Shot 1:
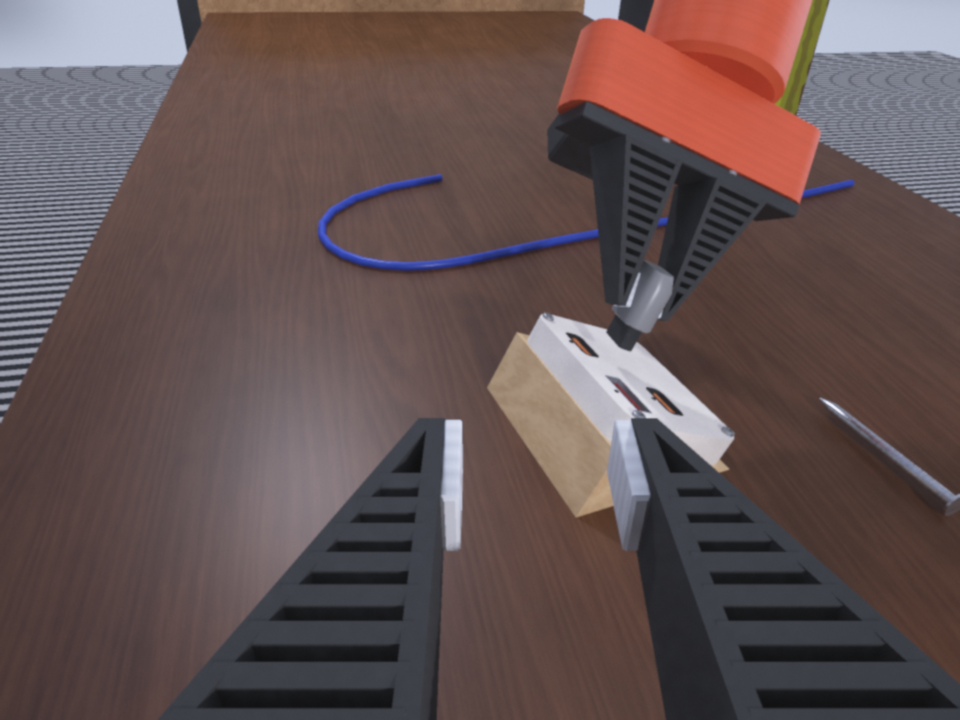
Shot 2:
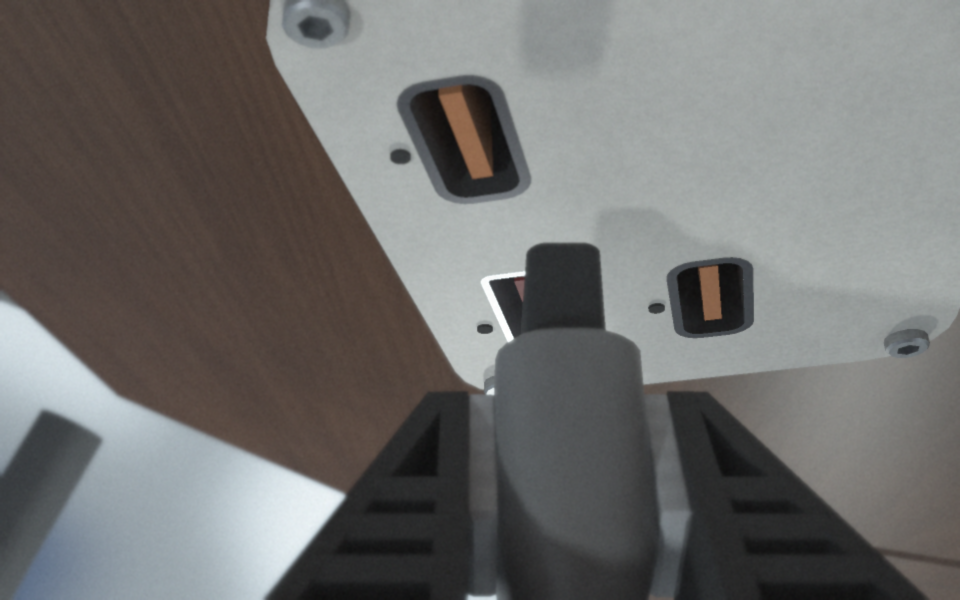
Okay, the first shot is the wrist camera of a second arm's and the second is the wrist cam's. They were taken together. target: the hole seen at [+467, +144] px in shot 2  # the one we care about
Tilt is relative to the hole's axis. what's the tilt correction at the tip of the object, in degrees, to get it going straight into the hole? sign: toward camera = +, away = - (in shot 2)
+3°
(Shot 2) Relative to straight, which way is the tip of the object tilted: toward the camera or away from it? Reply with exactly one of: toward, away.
away
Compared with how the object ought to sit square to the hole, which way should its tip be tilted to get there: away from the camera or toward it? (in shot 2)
Toward it
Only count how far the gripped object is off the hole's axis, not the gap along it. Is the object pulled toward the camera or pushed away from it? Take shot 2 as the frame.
pushed
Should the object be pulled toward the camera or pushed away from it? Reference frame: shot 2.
pulled
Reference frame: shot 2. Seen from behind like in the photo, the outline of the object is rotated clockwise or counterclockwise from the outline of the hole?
clockwise
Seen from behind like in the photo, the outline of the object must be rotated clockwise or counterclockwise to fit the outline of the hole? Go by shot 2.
counterclockwise
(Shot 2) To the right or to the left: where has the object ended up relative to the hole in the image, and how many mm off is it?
To the right, 8 mm
